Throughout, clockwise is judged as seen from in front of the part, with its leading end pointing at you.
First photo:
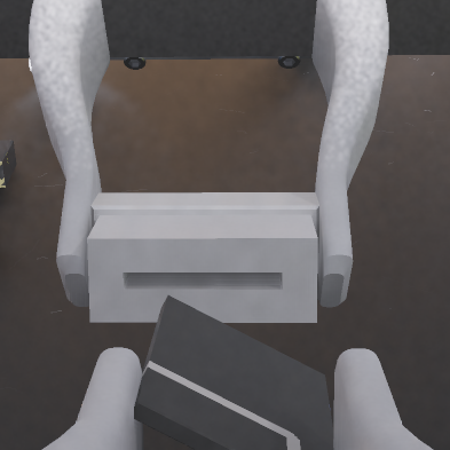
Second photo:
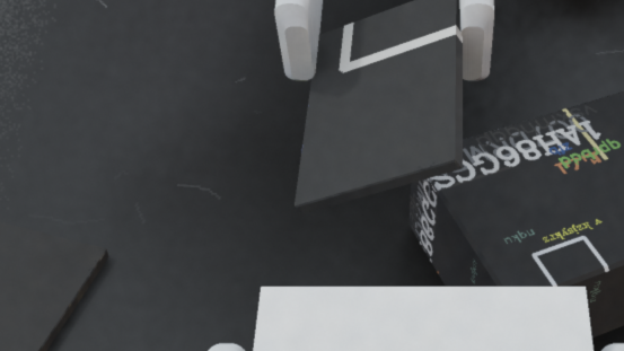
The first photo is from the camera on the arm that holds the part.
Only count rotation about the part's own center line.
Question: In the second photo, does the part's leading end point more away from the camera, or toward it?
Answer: toward
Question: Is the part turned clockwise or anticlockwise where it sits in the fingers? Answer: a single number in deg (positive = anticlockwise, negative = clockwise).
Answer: 28
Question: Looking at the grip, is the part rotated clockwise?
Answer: no
